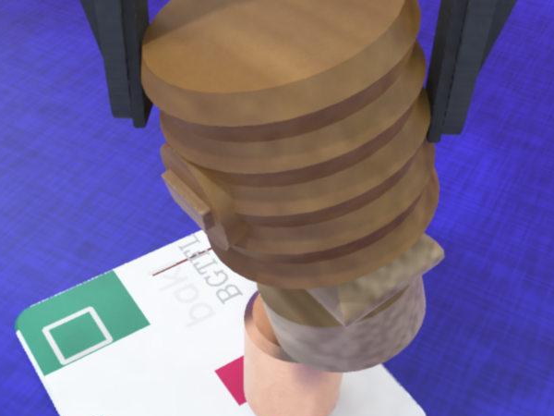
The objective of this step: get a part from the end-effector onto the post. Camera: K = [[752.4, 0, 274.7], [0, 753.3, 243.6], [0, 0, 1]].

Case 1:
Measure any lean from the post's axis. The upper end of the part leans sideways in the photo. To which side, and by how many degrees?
Left, 15.1°
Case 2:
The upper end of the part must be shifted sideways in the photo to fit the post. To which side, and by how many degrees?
Right, 15.1°
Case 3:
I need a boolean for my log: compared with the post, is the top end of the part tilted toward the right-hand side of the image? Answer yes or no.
no
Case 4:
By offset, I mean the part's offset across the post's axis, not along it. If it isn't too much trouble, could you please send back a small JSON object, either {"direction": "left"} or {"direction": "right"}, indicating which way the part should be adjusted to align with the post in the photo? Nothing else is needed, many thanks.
{"direction": "left"}
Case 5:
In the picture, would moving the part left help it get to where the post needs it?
Yes
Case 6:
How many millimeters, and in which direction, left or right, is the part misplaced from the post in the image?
10.2 mm, right
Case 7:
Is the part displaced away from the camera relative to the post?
No
